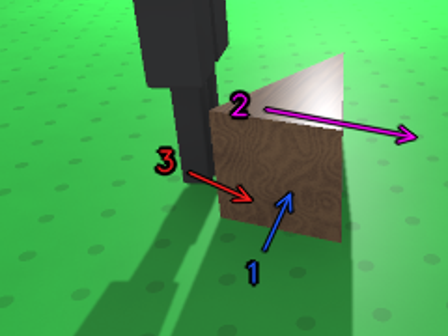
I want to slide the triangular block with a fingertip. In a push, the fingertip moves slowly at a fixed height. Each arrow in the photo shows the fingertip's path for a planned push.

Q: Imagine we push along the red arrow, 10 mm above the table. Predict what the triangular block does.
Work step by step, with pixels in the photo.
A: The push goes from [189, 172] to [249, 199].
In the photo, it goes mostly right.
The center of mass is at [302, 146]. Projected to the push's height, it's at [303, 172].
The push's line passes below the center of mass.
Pushing right, below the center of mass, turns it counterclockwise.
Answer: It slides, and turns counterclockwise by about 30° (seen from above).
